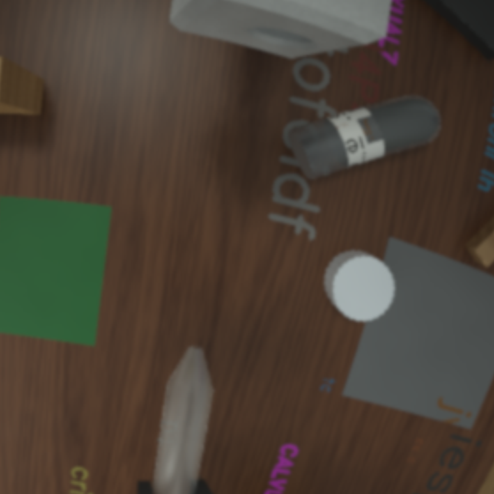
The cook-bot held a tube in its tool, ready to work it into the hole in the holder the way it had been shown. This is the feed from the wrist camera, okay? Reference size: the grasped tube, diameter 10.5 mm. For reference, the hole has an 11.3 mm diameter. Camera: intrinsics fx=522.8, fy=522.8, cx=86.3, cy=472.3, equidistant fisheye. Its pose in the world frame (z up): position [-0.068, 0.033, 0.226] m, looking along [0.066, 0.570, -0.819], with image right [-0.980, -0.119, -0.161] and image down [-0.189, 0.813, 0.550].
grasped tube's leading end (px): (195, 346)
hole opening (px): (282, 38)
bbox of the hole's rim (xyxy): [252, 29, 312, 47]
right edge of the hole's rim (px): (312, 46)
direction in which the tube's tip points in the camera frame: [0.06, -0.87, -0.50]
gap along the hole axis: 67.7 mm
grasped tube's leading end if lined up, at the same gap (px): (216, 356)
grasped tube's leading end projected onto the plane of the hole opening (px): (256, 35)
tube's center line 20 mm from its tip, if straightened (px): (177, 423)

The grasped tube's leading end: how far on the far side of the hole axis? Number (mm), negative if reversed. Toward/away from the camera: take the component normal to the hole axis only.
2.2

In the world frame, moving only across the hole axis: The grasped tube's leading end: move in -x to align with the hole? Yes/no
yes

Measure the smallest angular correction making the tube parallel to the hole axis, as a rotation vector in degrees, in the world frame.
[-7, 0, -4]

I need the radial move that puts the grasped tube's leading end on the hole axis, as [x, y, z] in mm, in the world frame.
[-4.5, 0.1, 2.8]

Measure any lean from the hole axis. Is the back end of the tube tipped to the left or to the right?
right

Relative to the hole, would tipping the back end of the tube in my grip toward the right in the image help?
No

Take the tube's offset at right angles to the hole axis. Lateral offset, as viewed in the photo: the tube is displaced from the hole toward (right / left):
Left

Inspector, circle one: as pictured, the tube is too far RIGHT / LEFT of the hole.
Left

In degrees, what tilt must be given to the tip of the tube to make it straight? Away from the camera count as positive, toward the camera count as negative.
-7°

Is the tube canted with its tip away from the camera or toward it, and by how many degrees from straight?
Tip away from the camera, 7°
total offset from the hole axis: 5.3 mm
